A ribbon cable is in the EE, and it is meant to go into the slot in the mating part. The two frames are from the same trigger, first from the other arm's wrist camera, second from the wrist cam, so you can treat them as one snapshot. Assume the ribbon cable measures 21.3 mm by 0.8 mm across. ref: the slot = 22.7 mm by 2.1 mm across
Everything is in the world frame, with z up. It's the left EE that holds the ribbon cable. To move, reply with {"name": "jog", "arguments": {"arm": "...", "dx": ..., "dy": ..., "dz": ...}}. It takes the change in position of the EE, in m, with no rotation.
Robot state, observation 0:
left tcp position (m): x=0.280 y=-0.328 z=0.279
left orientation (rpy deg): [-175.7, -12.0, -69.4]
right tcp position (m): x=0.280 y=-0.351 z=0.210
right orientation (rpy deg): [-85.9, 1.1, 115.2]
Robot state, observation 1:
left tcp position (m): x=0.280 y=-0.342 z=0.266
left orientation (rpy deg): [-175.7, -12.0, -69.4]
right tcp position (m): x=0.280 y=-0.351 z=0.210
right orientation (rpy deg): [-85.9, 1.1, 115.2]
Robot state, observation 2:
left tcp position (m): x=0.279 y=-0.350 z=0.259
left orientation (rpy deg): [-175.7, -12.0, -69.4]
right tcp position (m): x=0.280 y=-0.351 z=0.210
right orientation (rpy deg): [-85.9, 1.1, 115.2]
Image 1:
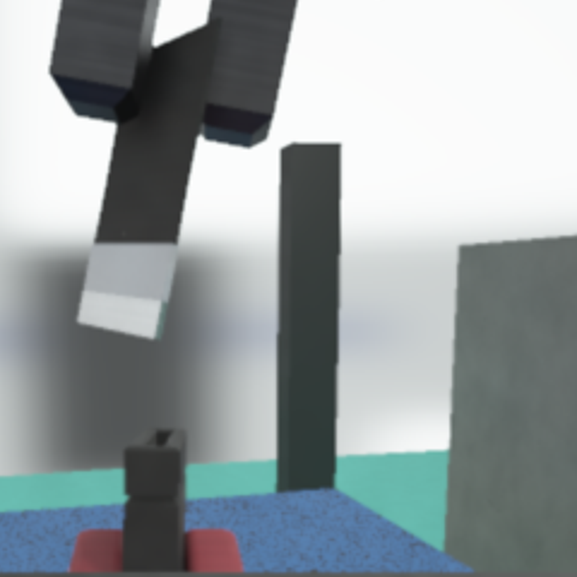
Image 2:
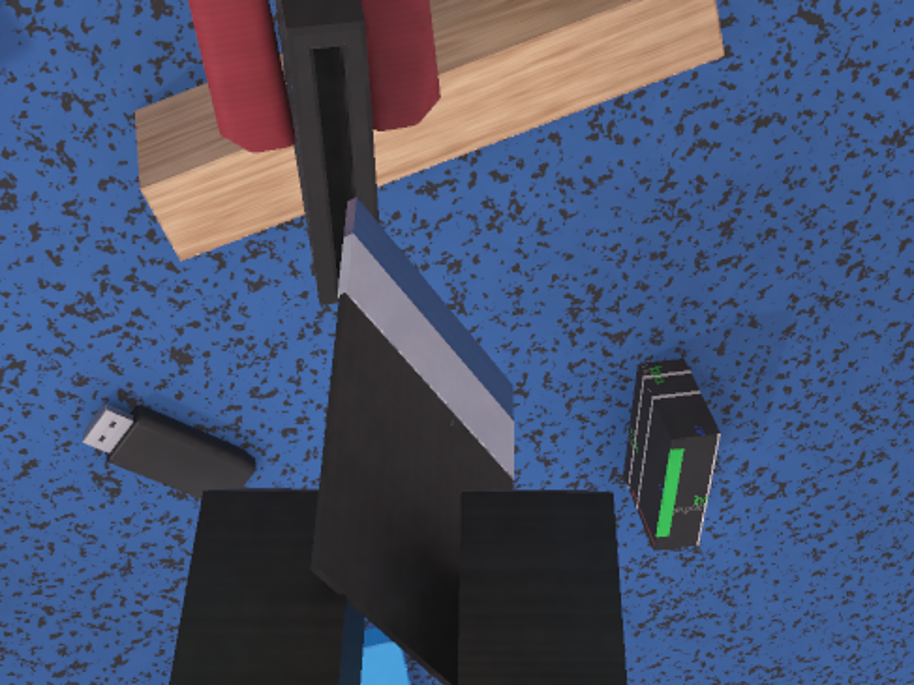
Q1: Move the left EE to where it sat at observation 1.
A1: {"name": "jog", "arguments": {"arm": "left", "dx": 0.001, "dy": 0.008, "dz": 0.007}}
